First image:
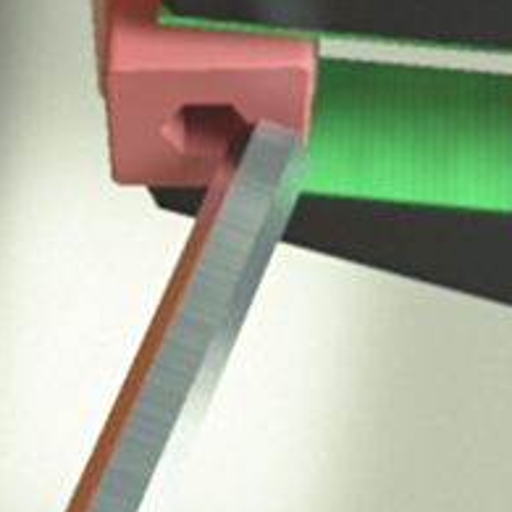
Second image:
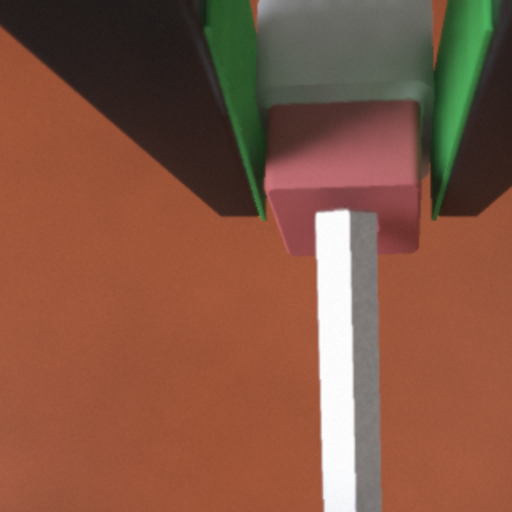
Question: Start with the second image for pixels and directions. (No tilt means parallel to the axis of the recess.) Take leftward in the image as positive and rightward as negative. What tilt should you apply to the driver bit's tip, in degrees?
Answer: -2°

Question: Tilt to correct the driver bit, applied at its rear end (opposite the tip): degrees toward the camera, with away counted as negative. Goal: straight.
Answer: 20°

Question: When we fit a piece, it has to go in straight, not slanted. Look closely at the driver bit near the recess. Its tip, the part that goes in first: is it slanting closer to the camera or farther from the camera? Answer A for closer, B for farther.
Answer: A

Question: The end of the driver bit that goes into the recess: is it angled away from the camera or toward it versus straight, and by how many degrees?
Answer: Toward the camera, 20°

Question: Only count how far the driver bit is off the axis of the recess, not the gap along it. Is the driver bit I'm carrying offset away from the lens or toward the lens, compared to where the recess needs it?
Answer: It's offset toward the lens.

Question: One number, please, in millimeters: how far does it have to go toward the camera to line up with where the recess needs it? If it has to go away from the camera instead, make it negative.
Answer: -6 mm

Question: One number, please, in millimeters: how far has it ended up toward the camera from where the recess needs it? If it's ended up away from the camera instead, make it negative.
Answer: +6 mm
